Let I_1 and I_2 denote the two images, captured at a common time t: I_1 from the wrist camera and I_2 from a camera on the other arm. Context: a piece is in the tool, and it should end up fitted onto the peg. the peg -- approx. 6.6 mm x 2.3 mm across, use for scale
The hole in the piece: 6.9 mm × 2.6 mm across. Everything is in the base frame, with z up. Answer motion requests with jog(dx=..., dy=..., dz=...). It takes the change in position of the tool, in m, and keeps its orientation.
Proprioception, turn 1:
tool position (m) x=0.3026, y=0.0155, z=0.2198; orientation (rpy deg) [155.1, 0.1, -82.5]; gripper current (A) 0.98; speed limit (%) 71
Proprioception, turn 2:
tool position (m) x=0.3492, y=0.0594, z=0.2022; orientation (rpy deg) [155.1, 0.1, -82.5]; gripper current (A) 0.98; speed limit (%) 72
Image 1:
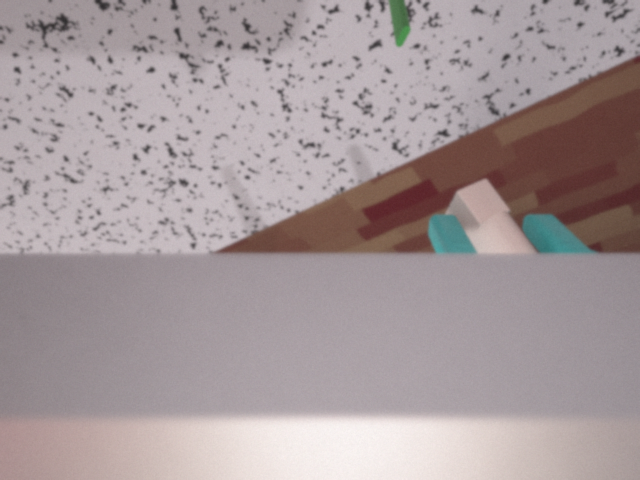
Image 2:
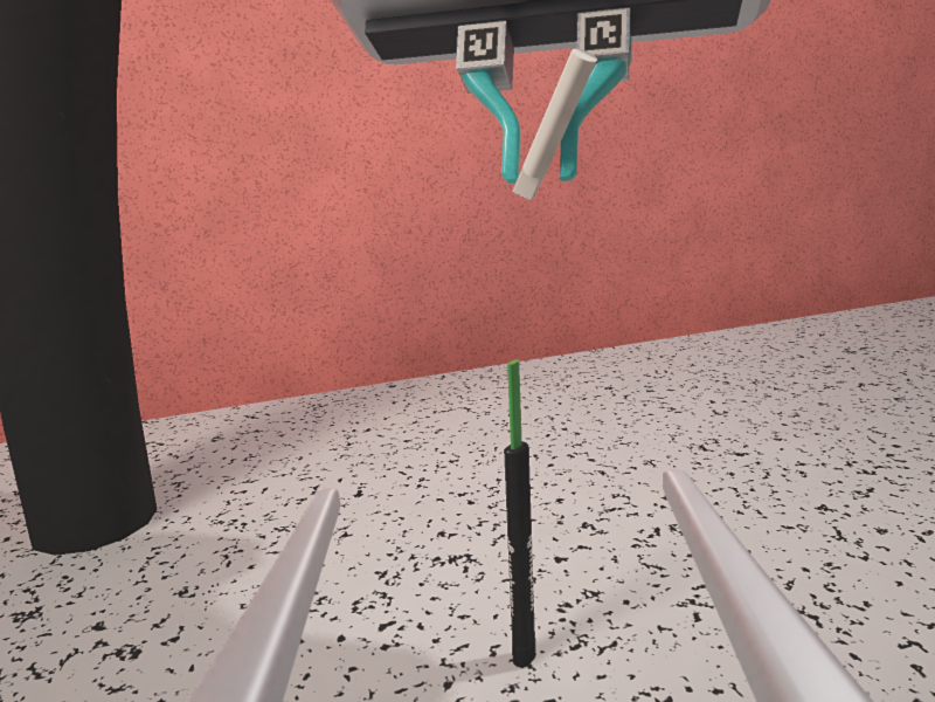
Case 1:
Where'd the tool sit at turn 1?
x=0.3026, y=0.0155, z=0.2198

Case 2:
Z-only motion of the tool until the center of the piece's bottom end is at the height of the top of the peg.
jog(dx=0.0000, dy=0.0000, dz=-0.0631)

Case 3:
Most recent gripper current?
0.98 A

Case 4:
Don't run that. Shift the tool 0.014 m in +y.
jog(dx=0.0000, dy=0.0140, dz=0.0000)
